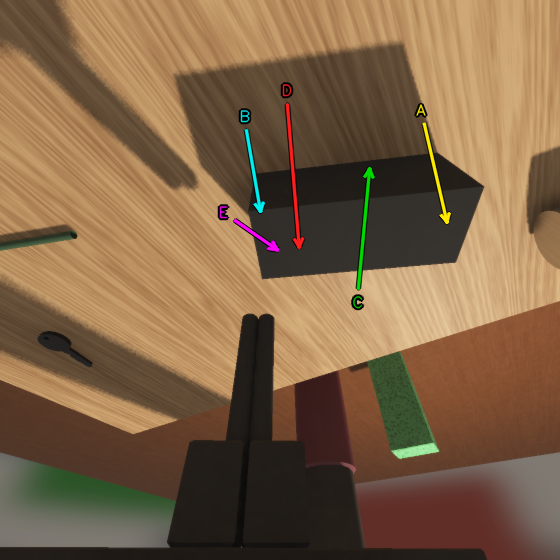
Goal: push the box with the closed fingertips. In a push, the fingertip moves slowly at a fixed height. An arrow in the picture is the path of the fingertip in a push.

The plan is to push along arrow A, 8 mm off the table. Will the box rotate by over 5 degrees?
Yes

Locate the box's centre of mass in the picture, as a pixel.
(350, 215)
